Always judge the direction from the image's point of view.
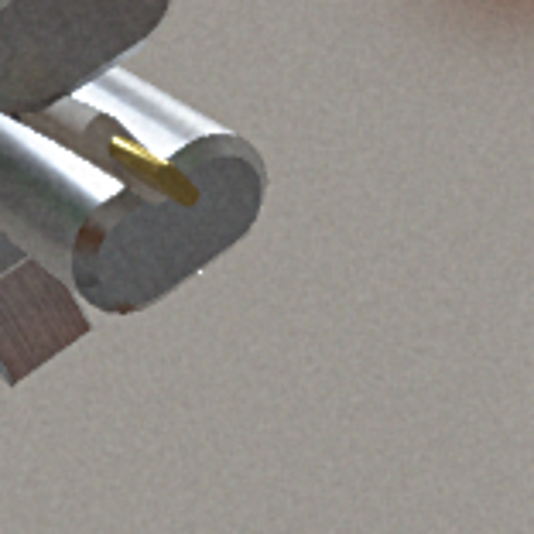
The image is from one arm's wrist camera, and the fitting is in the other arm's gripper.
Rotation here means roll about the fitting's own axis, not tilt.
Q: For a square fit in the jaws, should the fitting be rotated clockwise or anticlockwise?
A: clockwise
